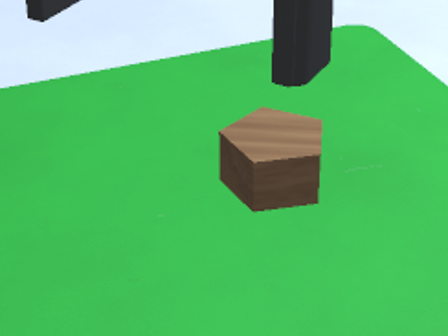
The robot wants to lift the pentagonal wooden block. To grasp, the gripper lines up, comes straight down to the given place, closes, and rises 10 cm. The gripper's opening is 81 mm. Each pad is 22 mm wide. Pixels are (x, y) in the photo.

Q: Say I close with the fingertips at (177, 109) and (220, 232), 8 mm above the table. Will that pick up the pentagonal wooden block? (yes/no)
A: no
